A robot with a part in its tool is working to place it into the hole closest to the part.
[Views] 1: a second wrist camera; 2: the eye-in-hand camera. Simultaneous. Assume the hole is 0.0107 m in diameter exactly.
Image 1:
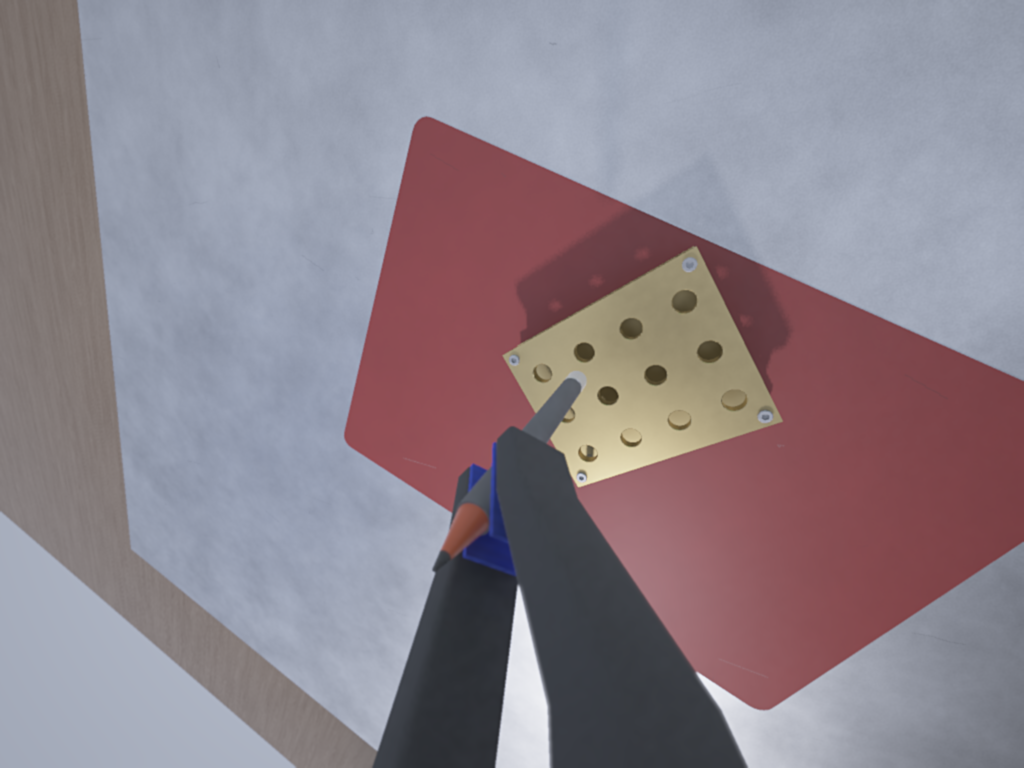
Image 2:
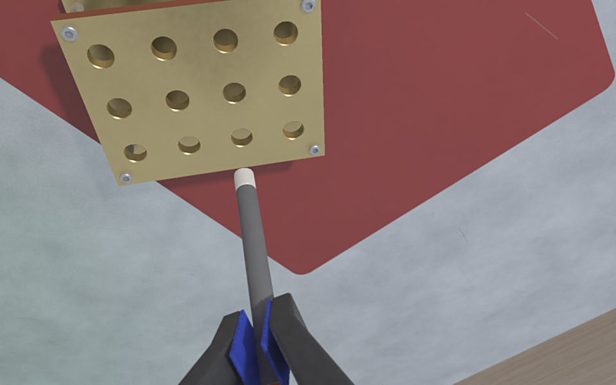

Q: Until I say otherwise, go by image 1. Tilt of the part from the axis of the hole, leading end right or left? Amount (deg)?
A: right, 1 degree

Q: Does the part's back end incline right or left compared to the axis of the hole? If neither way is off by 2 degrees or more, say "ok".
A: ok

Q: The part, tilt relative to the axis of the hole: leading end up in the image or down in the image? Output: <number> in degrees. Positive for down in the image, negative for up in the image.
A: 0

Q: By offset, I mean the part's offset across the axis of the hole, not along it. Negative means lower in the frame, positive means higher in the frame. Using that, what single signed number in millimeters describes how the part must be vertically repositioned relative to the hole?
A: +4 mm

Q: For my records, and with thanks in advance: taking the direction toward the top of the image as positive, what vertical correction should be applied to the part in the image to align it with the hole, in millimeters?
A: +4 mm

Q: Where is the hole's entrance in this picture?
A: (584, 352)

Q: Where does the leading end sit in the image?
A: (577, 379)

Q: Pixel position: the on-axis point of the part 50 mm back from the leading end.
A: (543, 424)

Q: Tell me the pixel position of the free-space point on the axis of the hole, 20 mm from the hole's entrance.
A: (575, 362)

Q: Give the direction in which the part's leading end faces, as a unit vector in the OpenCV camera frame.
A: [0.37, -0.32, 0.87]

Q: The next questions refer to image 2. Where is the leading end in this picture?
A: (243, 173)

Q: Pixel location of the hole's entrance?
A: (241, 137)

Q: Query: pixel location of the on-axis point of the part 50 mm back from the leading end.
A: (256, 259)

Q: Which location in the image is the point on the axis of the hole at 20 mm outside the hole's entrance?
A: (245, 163)

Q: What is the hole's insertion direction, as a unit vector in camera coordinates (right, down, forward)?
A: [-0.18, -0.68, 0.71]

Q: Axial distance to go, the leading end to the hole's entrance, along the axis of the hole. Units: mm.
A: 34 mm

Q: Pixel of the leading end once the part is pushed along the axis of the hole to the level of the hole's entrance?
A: (237, 129)

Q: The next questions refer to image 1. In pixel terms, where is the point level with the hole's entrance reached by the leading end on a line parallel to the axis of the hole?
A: (591, 360)
